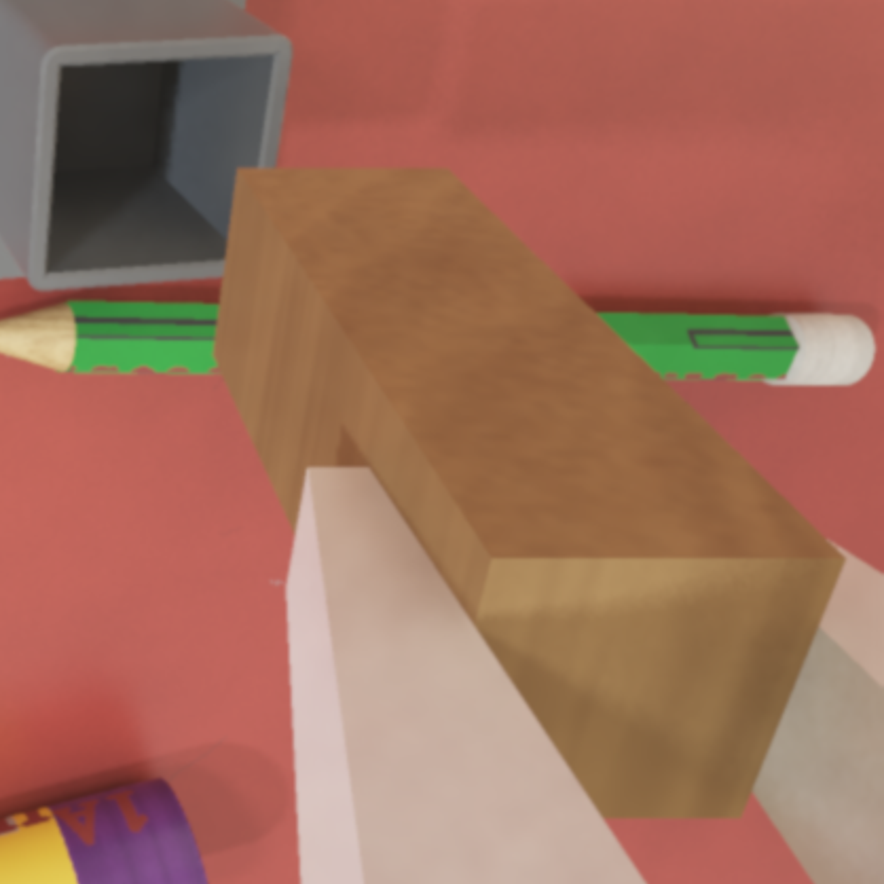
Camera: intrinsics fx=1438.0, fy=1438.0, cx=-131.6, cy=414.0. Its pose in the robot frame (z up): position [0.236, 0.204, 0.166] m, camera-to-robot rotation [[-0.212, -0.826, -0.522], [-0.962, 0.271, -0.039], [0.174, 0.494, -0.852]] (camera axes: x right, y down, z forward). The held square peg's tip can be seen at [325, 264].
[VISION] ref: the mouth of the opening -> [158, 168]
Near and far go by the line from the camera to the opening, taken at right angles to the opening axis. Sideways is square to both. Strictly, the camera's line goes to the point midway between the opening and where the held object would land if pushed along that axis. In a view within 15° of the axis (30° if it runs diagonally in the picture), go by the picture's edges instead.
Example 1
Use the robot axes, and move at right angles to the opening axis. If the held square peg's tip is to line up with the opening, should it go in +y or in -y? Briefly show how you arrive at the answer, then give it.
Move down in the image ≈ 4.0 mm, along [-0.58, 0.82, 0.00]
Move away from the camera ≈ -11.8 mm, along [-0.82, -0.58, 0.00]
y: 4.0 × 0.82 + -11.8 × -0.58 = 10.1 mm
Answer: +y
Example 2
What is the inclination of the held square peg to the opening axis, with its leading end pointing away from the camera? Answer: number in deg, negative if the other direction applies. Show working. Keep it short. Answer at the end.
Leading end at [325, 264]
50 mm back along its center line: [562, 608]
If it were straight, that would be at [702, 607]
The difference has a component of 77.6 px towards the camera
At about 11.41 px/mm, that's 77.6 / 11.41 = 6.8 mm
Its tail end leans asin(6.8 / 50) = 8° that way, so its leading end points away from the camera
Answer: 8
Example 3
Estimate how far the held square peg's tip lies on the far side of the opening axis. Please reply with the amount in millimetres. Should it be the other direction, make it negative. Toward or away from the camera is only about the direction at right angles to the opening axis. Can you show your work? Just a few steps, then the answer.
Leading end at [325, 264], opening at [158, 168]
Gap along the axis ≈ 12.8 mm
Pushed straight in, it lands at [266, 211]
Its miss has a component of 106.8 px away from the camera
Scale that way ≈ 9.02 px/mm
Offset = 106.8 / 9.02 = 11.8 mm
Answer: 11.8
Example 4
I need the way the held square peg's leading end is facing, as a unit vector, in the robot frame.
[-0.05, -0.17, -0.98]
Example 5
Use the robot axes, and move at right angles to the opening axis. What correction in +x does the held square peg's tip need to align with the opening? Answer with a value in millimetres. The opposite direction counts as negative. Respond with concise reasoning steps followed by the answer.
Move down in the image ≈ 4.0 mm, along [-0.58, 0.82, 0.00]
Move away from the camera ≈ -11.8 mm, along [-0.82, -0.58, 0.00]
x: 4.0 × -0.58 + -11.8 × -0.82 = 7.4 mm
Answer: 7.4
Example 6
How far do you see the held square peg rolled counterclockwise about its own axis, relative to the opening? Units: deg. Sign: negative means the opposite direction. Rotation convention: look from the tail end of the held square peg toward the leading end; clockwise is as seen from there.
0
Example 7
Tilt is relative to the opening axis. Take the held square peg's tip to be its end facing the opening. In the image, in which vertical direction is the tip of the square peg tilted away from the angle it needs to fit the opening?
Up
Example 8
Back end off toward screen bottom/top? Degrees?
Toward screen bottom, 6°
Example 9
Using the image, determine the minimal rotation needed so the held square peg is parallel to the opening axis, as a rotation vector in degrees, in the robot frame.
[10, -3, 0]
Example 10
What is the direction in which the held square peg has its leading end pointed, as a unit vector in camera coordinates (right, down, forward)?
[0.00, -0.49, 0.87]
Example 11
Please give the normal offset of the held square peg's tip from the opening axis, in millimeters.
12.5
